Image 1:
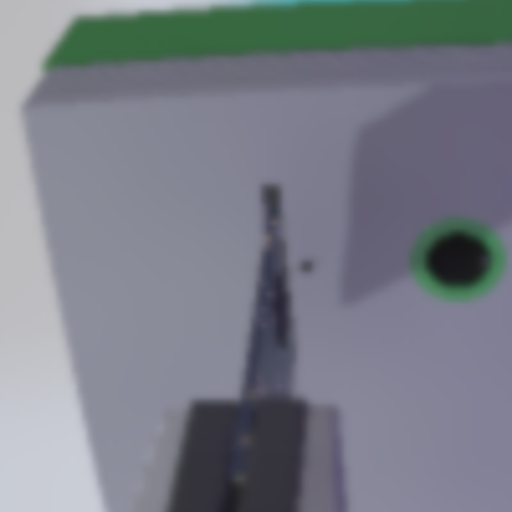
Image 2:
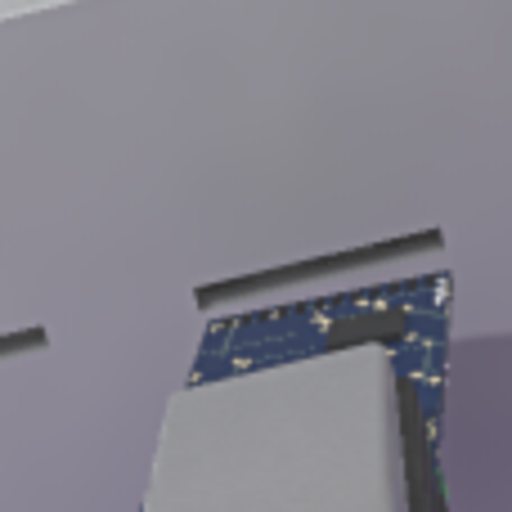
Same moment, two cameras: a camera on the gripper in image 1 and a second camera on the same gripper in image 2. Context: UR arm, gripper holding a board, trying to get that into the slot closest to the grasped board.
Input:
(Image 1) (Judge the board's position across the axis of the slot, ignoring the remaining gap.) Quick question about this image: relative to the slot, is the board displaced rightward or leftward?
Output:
It's displaced rightward.
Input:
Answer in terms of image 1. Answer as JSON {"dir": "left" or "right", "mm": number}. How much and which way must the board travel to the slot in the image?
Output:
{"dir": "left", "mm": 1}
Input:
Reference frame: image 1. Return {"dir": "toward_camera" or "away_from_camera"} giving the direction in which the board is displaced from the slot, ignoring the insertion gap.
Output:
{"dir": "toward_camera"}
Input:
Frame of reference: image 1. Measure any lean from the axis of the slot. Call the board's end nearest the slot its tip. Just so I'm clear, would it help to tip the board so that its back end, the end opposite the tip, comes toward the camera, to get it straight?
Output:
Yes
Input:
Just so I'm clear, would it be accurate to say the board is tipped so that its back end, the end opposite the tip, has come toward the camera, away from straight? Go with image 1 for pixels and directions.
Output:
No
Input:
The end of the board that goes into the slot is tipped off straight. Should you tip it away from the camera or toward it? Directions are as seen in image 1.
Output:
away
